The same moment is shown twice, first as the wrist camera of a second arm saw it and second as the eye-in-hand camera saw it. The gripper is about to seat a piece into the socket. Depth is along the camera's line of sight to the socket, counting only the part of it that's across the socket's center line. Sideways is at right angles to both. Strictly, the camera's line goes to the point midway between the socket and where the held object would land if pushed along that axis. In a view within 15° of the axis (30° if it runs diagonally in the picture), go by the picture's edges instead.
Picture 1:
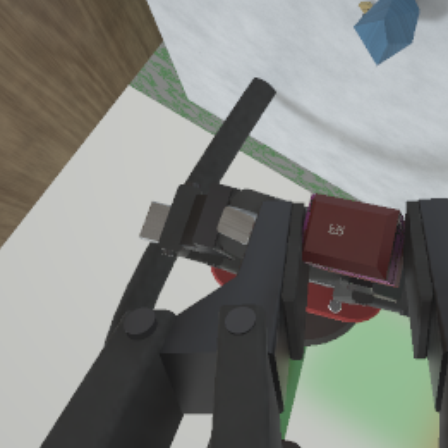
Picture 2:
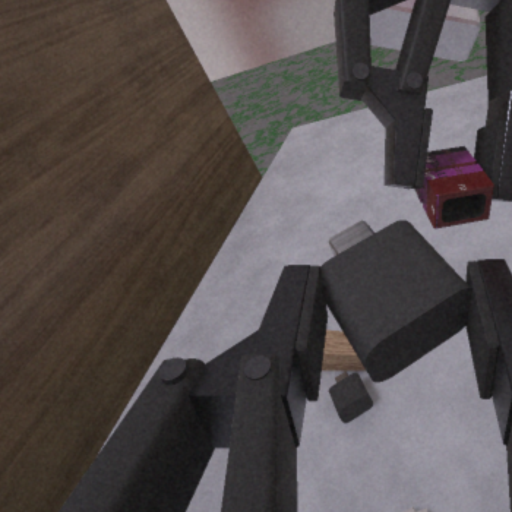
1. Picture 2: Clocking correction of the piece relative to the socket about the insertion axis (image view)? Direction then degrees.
CW 9 deg
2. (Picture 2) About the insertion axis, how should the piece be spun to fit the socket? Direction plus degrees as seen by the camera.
CW 9°
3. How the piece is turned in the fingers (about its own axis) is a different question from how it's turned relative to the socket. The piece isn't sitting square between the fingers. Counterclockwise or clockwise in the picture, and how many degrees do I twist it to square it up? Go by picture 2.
Clockwise, 7°
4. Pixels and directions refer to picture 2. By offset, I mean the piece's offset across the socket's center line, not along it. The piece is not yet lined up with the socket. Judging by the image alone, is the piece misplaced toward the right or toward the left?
Toward the left
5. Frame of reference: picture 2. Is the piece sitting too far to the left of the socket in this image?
Yes
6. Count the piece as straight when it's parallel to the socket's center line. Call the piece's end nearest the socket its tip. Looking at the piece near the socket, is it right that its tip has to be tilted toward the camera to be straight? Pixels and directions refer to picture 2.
No
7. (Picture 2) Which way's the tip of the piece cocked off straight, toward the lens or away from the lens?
Toward
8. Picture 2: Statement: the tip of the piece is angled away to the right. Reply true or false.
false
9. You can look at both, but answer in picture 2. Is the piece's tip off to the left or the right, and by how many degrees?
The left, 16°
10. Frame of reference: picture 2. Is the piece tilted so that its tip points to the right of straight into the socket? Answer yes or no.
no
